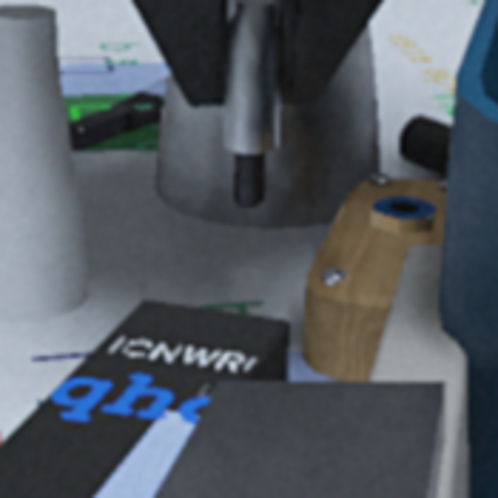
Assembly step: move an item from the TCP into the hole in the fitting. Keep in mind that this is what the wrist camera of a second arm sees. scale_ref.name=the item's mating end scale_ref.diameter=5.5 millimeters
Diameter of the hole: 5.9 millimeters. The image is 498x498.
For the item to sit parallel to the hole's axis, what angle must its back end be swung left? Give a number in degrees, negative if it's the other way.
0
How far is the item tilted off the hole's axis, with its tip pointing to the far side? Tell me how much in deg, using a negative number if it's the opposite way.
0
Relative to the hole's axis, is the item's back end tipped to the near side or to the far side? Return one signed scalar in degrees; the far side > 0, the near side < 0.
0
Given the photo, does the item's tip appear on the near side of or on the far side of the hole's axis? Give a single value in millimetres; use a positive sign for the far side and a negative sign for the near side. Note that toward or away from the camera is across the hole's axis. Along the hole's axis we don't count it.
-5.2
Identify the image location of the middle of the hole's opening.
x=404, y=207
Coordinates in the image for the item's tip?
x=249, y=203
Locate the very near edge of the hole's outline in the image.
x=404, y=213
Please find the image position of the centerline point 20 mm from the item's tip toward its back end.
x=252, y=95
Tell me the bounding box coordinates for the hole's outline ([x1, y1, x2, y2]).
[388, 201, 420, 213]
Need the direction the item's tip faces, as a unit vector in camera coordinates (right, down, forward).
[-0.08, 0.95, 0.29]
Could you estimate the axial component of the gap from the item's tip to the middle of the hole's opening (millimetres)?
1.6
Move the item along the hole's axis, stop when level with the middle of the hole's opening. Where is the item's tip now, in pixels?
x=248, y=212
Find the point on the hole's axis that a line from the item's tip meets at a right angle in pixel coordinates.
x=404, y=199
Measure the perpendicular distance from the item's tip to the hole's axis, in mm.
28.2
